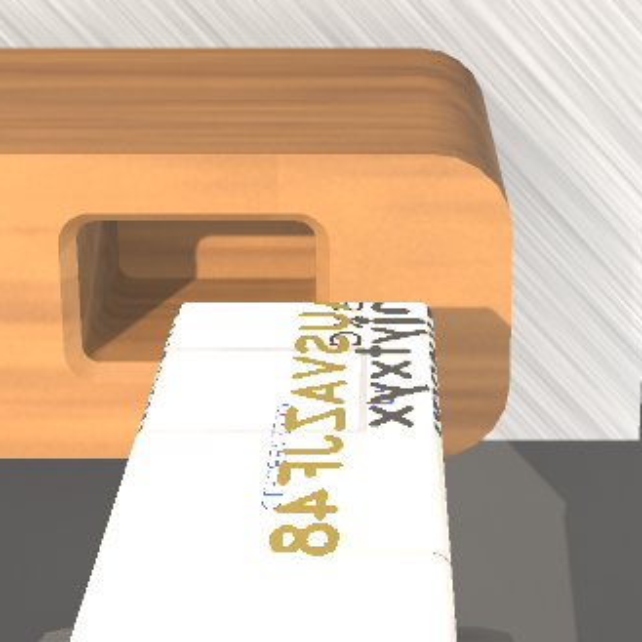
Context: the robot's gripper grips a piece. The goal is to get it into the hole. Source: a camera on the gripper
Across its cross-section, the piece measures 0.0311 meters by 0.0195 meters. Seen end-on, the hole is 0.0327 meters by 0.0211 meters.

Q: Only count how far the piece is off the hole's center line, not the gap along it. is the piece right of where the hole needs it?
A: yes
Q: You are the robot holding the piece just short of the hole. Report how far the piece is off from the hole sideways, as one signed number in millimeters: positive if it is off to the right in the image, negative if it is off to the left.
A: +15.9 mm
